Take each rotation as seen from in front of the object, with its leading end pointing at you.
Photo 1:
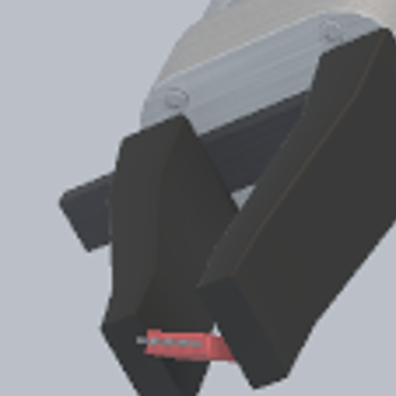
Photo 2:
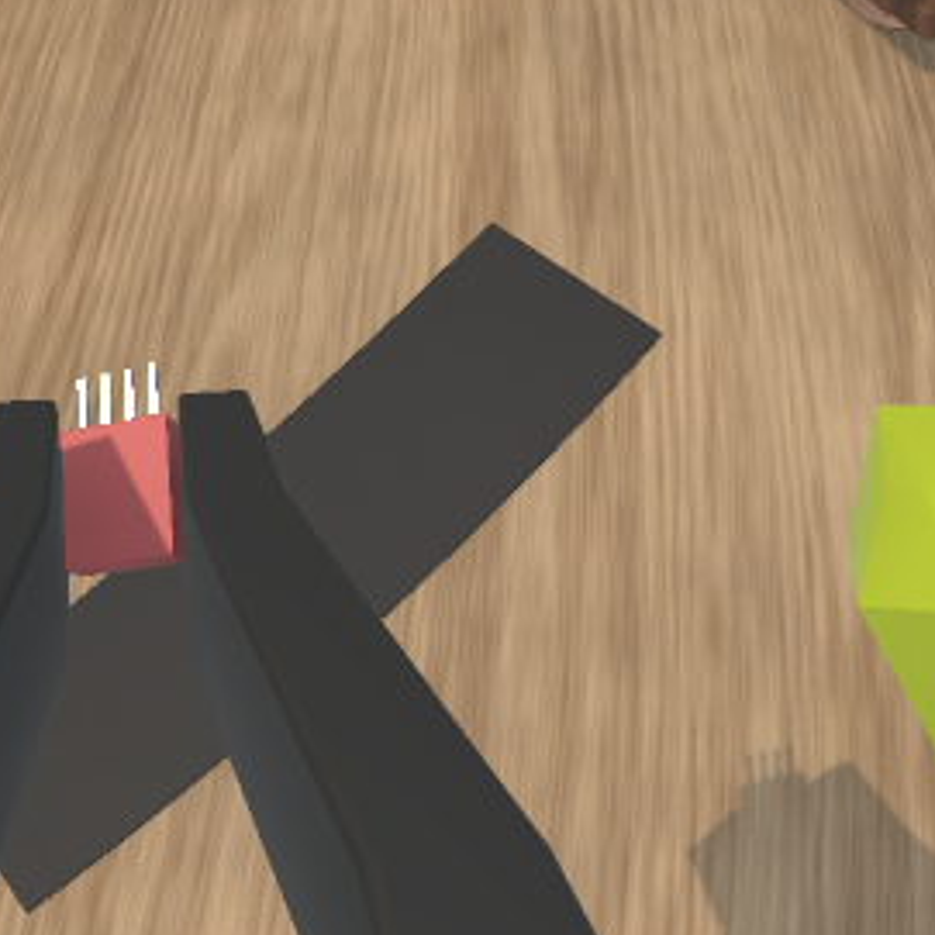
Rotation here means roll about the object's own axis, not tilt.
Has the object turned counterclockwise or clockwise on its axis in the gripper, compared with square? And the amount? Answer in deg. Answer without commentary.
clockwise, 22°
